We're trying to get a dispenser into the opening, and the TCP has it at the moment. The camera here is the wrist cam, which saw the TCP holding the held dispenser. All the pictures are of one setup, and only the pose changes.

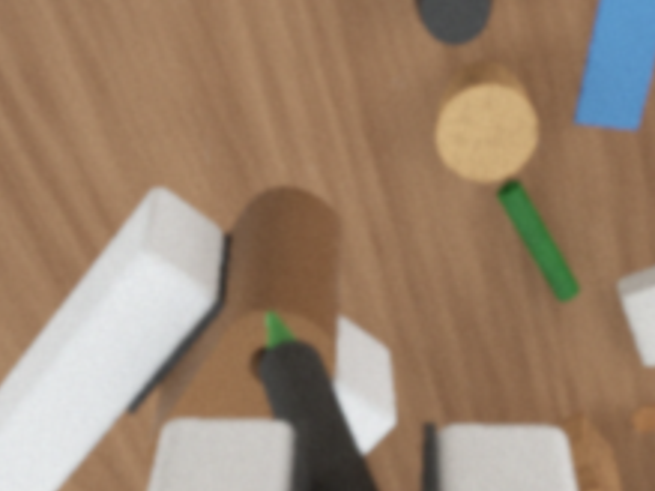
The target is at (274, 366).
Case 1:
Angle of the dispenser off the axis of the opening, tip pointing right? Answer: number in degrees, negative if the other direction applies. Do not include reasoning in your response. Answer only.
-11
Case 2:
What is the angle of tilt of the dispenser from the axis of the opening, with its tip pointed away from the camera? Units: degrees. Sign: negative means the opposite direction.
13
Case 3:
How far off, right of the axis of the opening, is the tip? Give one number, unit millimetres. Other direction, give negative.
-1
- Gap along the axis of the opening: 0 mm

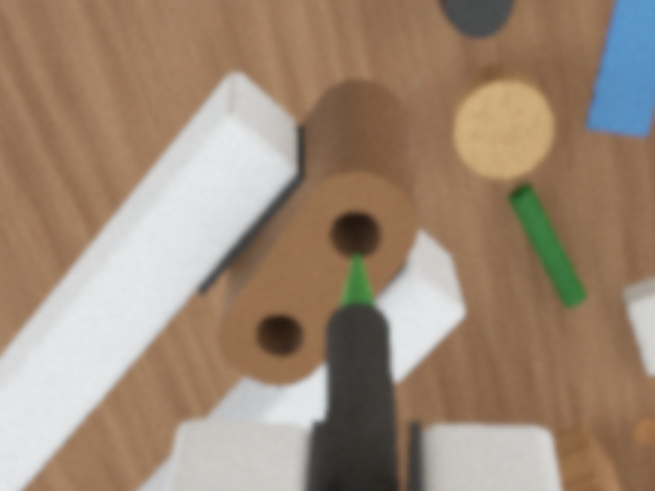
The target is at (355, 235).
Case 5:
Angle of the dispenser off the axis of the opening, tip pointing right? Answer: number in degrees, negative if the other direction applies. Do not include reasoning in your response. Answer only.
-1
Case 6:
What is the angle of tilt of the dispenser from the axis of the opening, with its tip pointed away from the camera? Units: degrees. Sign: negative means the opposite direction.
-1
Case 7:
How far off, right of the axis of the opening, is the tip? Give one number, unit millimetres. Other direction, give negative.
0
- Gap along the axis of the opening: 11 mm

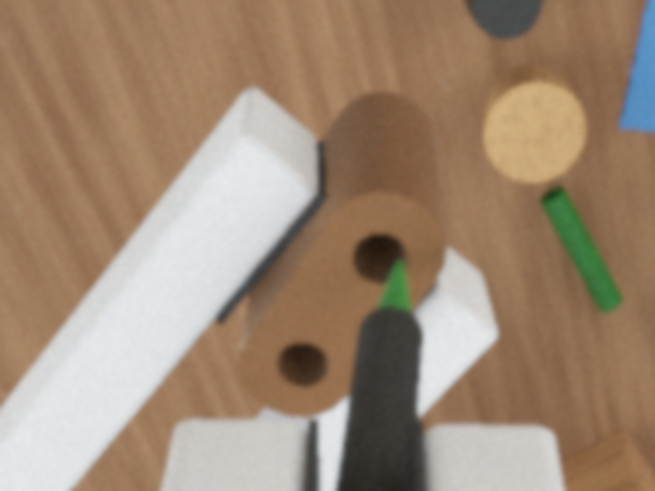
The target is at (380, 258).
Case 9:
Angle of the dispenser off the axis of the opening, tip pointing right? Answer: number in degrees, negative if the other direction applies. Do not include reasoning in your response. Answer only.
4
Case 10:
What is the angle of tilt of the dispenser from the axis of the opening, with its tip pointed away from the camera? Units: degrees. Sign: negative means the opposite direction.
0
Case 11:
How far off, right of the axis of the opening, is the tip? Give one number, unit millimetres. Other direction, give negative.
3
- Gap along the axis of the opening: 0 mm

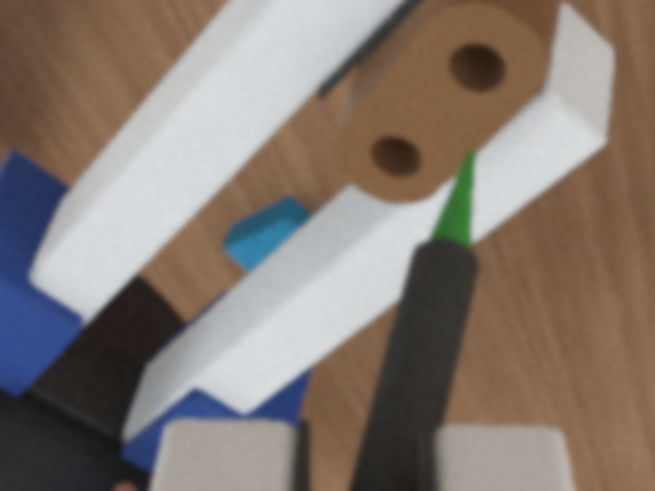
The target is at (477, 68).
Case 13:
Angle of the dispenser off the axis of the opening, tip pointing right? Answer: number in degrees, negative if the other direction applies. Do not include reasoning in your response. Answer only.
0
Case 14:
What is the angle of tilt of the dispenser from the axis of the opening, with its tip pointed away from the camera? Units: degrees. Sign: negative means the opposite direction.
0
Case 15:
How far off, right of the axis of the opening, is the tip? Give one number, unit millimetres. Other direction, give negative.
2
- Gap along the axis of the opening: 14 mm

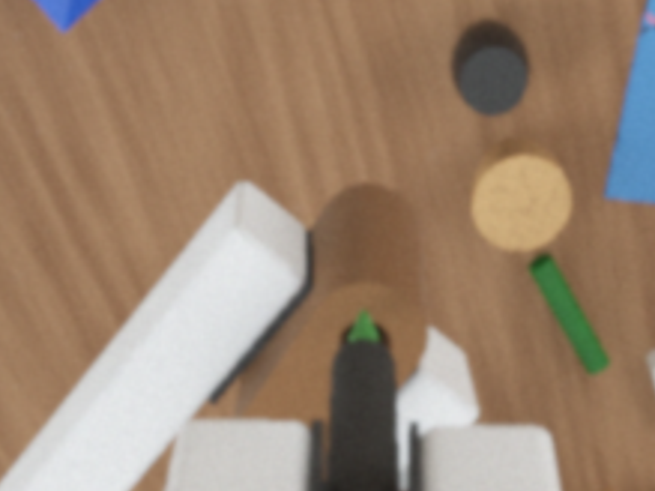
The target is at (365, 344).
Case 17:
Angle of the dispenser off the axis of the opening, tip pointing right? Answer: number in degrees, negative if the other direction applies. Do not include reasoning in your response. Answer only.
0
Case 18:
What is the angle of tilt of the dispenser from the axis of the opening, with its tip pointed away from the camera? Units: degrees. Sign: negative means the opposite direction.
6
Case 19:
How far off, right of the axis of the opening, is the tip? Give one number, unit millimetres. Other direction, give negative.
0
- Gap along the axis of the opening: 0 mm

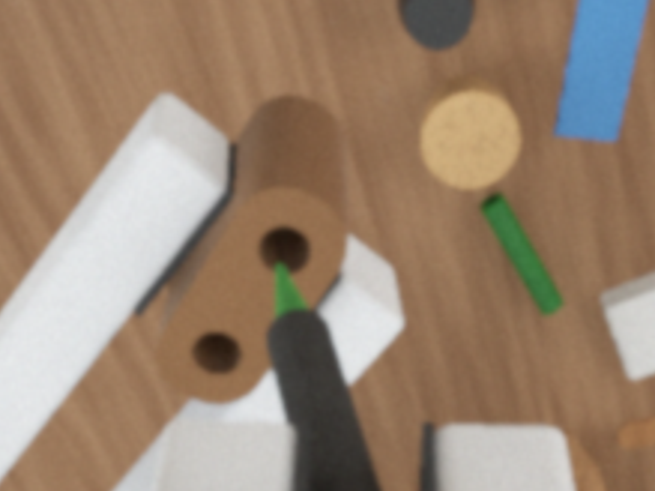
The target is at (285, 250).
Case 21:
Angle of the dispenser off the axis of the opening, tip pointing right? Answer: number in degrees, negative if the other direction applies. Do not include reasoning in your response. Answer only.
-10
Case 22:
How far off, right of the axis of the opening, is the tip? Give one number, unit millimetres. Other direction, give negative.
-1
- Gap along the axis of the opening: 11 mm

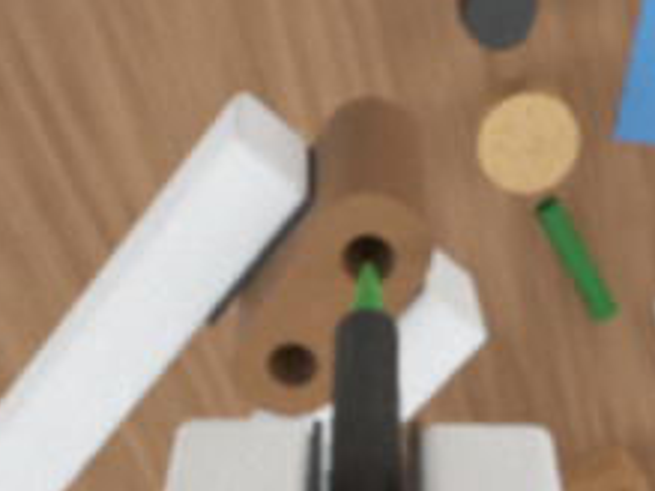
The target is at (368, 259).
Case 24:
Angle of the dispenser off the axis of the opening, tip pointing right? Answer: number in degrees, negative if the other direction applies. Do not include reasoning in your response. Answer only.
0
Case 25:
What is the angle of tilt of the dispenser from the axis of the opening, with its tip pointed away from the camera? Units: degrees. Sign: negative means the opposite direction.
0
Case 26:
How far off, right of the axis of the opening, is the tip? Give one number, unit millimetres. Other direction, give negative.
0
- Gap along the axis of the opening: 2 mm
